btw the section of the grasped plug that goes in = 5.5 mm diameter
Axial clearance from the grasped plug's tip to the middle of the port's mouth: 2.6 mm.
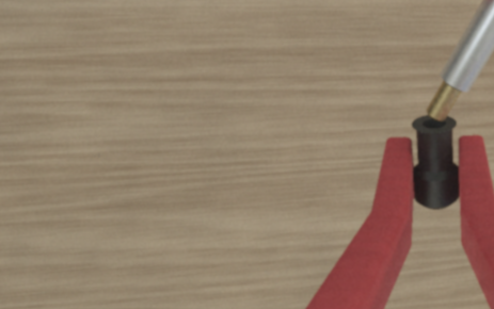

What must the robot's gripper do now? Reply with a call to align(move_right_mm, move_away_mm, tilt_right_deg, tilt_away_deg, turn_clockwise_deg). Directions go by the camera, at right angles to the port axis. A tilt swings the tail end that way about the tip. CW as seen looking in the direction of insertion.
align(0.0, 1.5, -30, -1, 0)
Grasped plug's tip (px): (433, 117)
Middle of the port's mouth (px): (434, 123)
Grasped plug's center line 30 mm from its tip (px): (493, 17)
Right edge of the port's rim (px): (446, 123)
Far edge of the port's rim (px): (434, 118)
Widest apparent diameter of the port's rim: 24 px
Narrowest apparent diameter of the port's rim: 10 px
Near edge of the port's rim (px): (434, 128)
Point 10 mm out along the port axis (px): (432, 88)
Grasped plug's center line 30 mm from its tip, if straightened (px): (429, 1)
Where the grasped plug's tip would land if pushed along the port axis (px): (434, 126)
